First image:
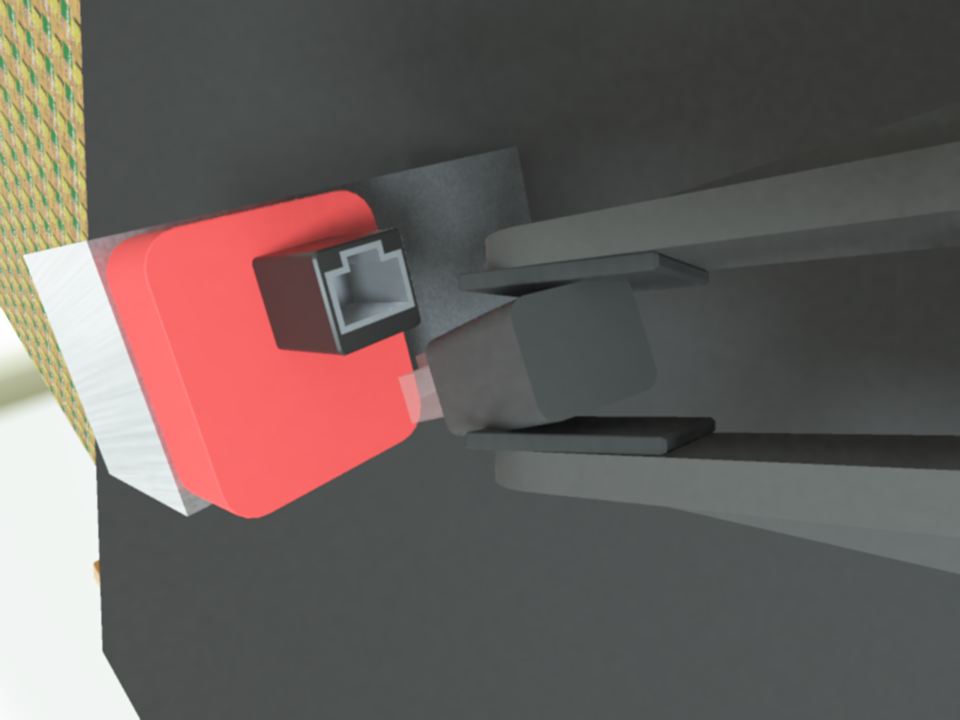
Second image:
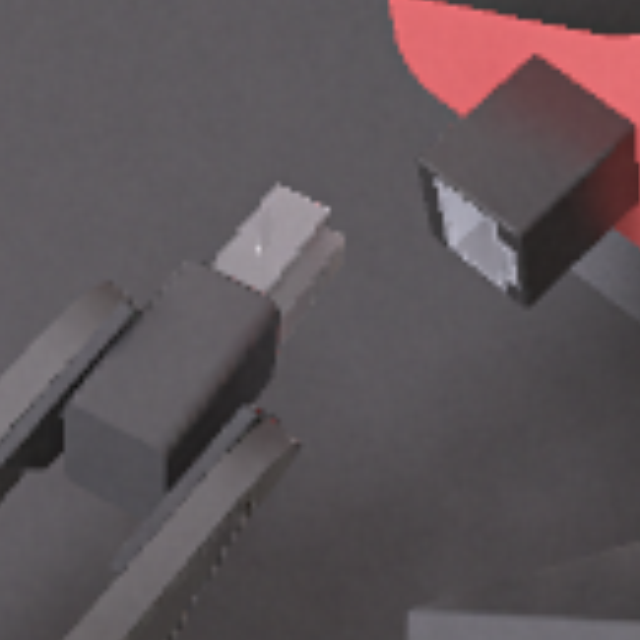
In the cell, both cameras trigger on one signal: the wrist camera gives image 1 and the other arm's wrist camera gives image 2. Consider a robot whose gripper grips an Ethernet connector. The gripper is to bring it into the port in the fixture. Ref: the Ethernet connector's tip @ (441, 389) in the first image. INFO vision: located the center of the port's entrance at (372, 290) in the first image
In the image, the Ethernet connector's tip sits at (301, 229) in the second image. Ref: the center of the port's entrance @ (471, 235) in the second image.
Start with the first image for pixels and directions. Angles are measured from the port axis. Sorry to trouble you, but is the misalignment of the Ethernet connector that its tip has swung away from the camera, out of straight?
Yes
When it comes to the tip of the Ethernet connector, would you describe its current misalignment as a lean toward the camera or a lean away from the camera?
Away
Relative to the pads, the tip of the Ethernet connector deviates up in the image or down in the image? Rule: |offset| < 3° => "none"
Down
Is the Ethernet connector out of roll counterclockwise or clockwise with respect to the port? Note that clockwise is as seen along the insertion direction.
Clockwise
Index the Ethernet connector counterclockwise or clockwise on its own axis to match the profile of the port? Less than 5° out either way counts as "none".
Counterclockwise
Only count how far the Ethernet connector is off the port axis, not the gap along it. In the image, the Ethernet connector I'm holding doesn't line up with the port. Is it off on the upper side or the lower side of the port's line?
lower
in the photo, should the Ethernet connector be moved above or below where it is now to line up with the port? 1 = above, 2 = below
1
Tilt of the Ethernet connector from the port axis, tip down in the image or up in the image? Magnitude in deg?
Down, 11°
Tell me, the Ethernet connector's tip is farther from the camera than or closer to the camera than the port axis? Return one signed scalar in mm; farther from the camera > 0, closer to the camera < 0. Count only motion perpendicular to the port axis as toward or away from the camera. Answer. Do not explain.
4.1
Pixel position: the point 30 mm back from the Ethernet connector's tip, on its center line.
(547, 356)
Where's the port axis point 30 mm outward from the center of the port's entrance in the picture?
(519, 286)
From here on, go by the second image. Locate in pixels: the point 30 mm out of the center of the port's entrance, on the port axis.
(275, 417)
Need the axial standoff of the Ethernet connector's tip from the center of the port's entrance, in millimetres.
12.3 mm
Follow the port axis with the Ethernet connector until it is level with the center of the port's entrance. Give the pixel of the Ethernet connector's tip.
(379, 159)
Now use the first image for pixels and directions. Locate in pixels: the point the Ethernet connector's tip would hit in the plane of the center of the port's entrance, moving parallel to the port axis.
(389, 382)
